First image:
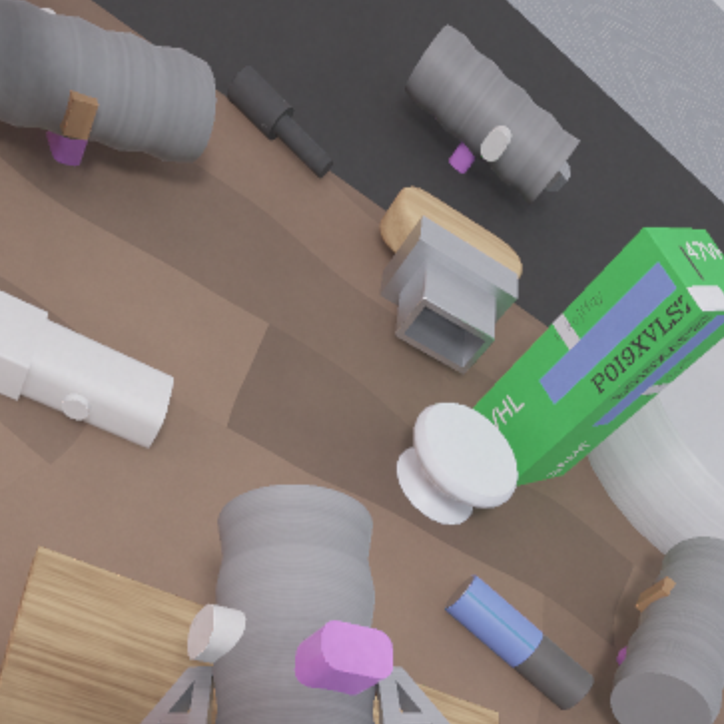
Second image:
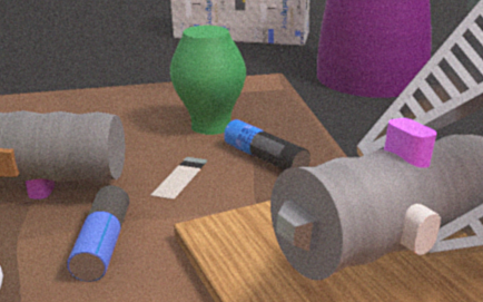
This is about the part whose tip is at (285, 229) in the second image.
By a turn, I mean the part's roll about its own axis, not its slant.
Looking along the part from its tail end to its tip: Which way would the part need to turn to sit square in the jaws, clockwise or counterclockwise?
counterclockwise
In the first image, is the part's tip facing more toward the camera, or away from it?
away
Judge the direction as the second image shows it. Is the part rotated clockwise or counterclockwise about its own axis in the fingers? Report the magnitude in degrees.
counterclockwise, 28 degrees
